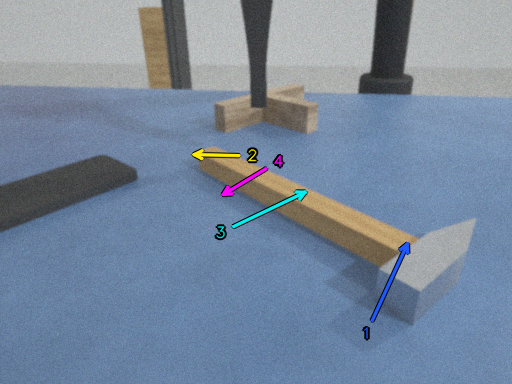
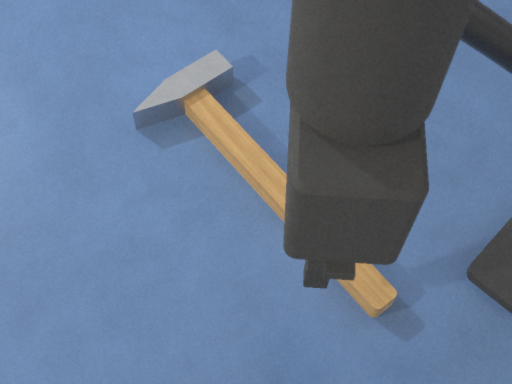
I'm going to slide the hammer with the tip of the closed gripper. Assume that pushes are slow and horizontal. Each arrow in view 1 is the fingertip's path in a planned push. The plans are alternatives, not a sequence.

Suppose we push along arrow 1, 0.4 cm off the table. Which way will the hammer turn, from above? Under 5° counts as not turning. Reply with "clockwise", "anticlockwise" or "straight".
straight

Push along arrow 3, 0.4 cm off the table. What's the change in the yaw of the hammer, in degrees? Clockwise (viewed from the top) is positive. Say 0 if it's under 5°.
20

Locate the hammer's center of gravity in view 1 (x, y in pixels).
[403, 254]
